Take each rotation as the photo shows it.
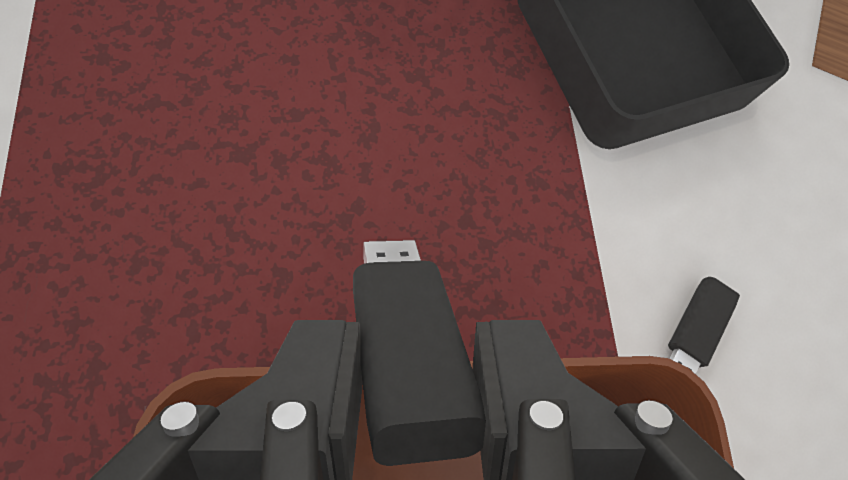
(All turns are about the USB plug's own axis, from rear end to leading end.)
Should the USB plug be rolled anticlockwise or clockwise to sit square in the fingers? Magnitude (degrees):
Anticlockwise, 4°
